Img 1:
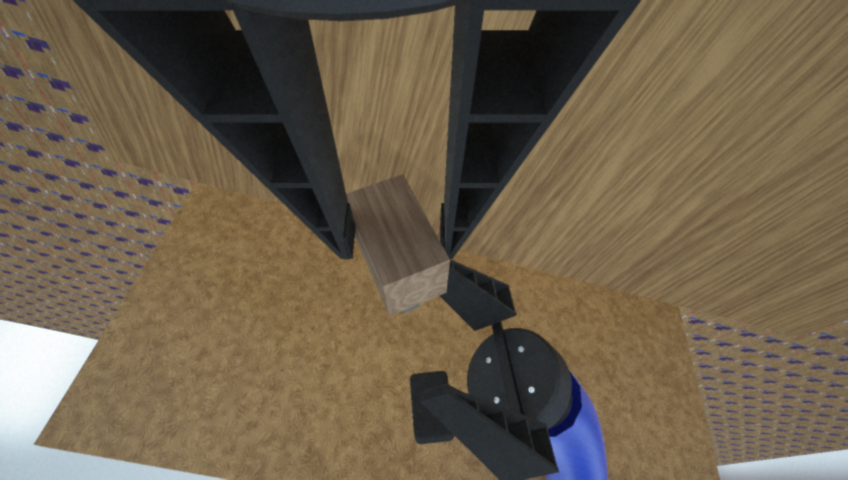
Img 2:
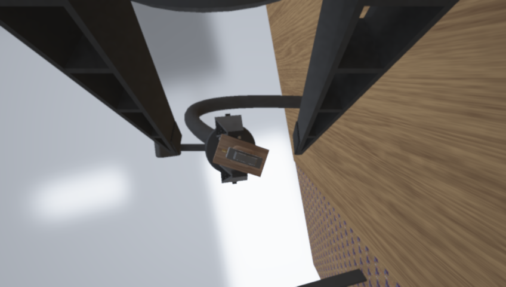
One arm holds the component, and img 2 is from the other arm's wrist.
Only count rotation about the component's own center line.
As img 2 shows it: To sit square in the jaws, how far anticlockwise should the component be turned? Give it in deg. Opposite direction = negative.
24.1

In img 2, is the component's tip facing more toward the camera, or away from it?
Toward
